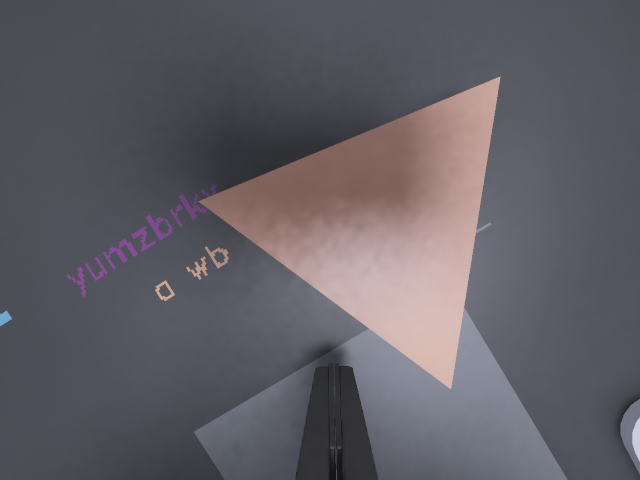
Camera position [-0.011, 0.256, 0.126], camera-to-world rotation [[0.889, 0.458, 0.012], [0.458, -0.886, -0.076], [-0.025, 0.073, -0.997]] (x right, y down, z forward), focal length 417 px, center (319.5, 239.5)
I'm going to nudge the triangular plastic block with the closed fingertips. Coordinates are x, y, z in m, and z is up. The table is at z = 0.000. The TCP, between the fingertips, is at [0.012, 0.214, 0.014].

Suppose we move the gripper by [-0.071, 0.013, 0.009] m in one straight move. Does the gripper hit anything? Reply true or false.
false

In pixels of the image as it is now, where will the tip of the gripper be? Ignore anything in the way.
[107, 220]

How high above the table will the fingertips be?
0.023 m
